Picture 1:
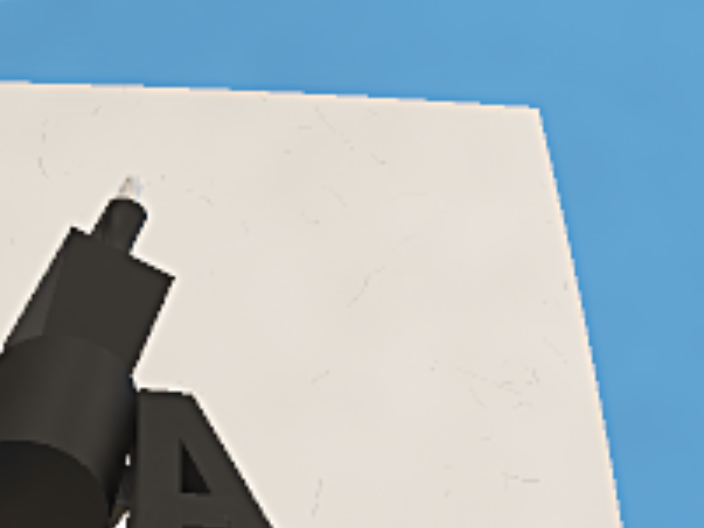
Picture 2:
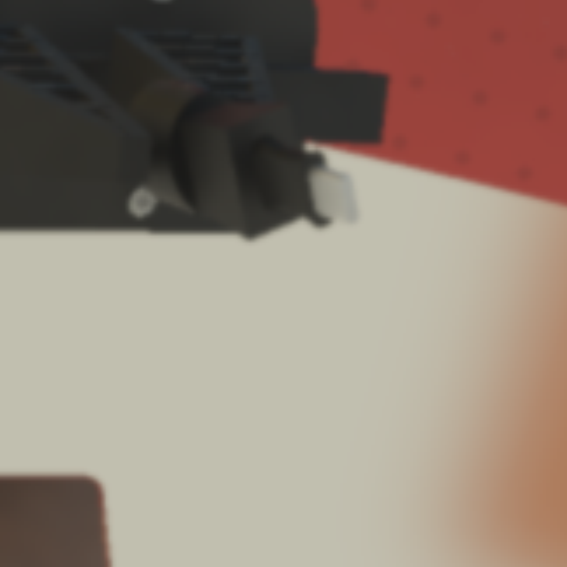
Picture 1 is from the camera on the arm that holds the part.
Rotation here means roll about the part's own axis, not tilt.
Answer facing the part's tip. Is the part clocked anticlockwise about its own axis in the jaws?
Yes
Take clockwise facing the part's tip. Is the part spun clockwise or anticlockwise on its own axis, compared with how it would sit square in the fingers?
Anticlockwise
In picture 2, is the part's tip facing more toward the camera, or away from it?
Toward
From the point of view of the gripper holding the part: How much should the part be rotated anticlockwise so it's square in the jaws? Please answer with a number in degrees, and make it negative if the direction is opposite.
20
